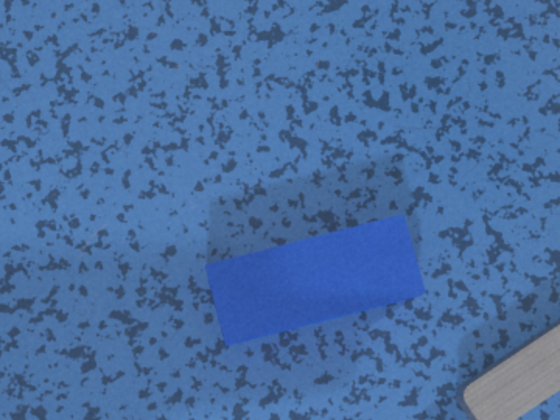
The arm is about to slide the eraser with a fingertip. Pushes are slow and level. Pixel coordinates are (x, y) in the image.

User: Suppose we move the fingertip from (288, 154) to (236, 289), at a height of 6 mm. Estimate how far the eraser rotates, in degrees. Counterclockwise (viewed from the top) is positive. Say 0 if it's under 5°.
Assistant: 24
